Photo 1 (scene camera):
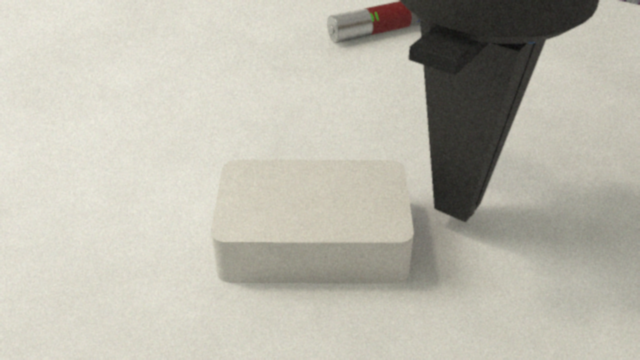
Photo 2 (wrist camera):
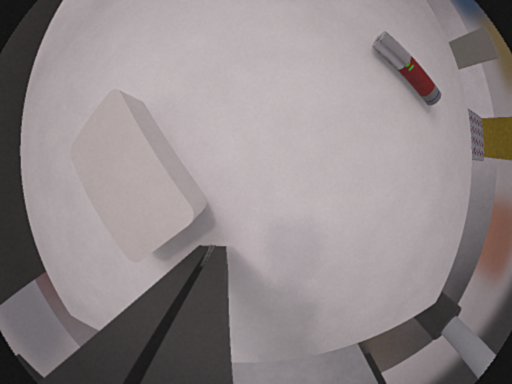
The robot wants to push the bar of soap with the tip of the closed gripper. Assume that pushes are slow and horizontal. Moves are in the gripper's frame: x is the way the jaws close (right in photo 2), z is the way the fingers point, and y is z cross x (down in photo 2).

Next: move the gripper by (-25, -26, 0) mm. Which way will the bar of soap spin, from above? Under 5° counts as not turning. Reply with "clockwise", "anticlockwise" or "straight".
straight

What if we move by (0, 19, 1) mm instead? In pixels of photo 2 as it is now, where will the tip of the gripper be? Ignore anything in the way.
(217, 281)

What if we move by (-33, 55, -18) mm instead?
(173, 330)
